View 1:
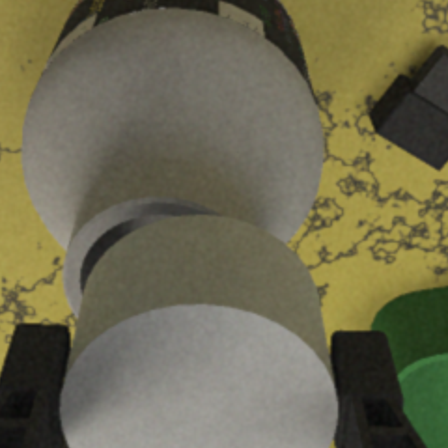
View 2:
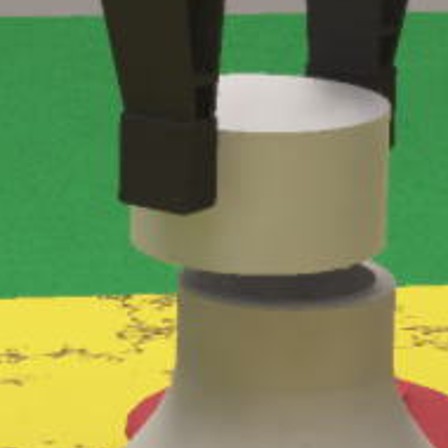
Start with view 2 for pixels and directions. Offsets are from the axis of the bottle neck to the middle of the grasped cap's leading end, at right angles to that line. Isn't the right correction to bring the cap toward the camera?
No
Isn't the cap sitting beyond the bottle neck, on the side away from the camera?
No
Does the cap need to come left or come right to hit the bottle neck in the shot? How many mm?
Right, 5 mm
